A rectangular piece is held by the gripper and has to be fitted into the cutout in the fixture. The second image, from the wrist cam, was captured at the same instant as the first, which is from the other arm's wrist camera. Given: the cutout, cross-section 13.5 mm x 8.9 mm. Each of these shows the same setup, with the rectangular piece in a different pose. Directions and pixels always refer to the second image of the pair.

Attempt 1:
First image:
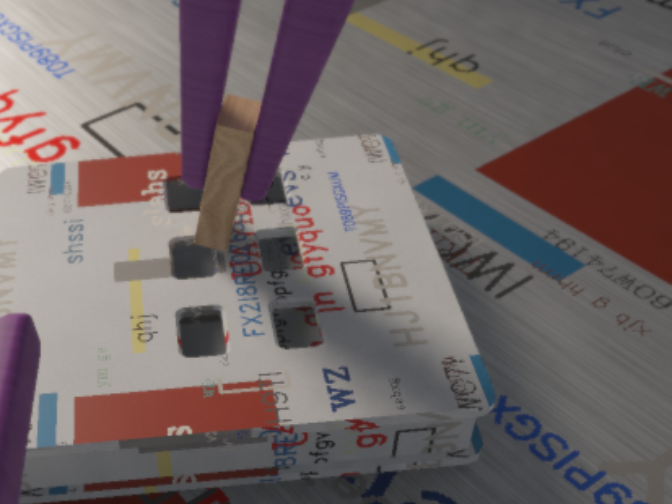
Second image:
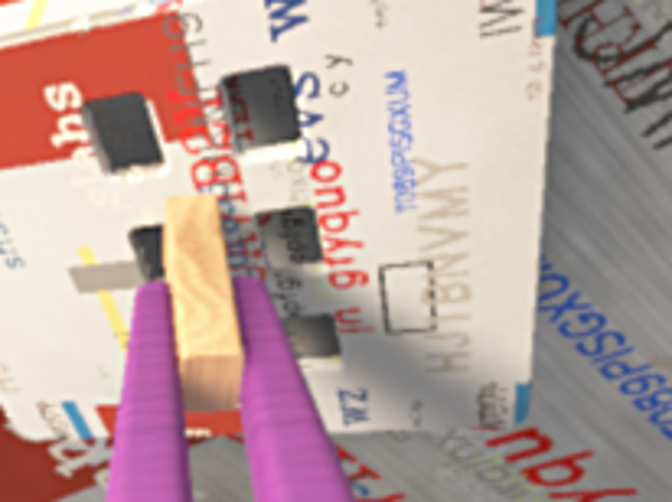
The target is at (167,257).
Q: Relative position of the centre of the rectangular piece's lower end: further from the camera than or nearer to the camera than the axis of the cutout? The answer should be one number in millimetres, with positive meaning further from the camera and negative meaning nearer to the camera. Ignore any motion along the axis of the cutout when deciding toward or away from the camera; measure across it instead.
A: -8

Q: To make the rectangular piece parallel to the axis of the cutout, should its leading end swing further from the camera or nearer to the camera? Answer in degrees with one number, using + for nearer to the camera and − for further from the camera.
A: 2

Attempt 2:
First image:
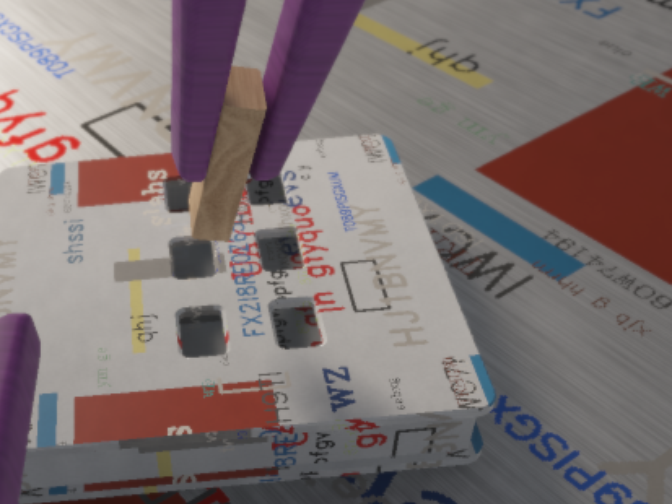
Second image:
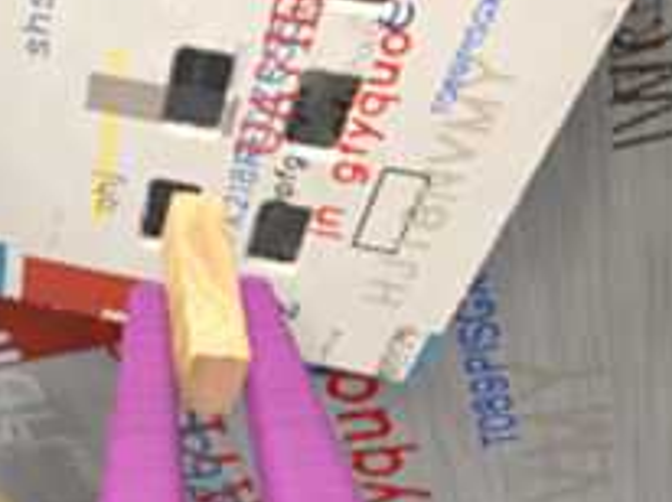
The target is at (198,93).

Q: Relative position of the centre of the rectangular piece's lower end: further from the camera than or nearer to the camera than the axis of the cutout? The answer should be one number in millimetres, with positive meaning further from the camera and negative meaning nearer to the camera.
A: 12

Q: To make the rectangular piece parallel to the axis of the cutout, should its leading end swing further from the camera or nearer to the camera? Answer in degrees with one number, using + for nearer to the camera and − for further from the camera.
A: -6

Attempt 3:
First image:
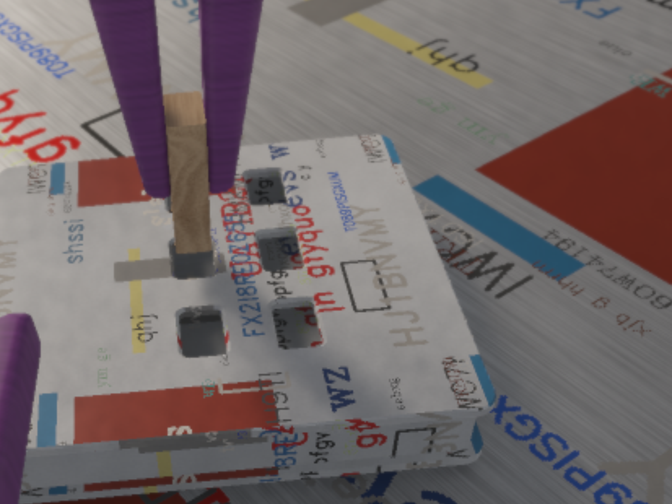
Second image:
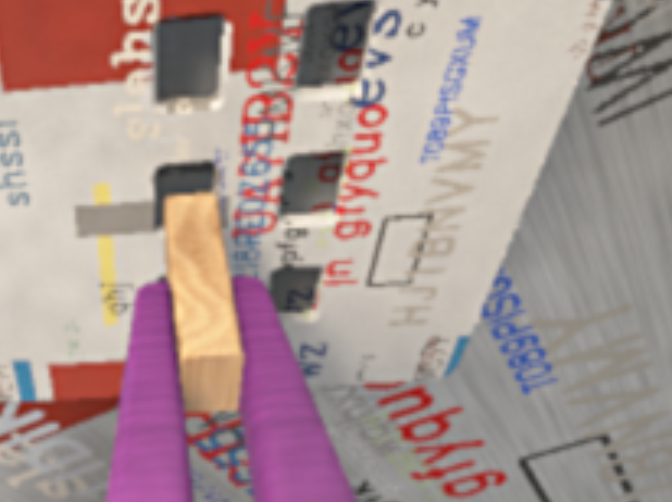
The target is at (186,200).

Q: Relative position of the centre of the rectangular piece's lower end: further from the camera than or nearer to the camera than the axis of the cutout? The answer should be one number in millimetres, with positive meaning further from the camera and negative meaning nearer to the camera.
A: 0

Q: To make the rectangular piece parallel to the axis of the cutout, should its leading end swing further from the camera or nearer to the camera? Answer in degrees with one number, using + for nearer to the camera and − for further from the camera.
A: 0
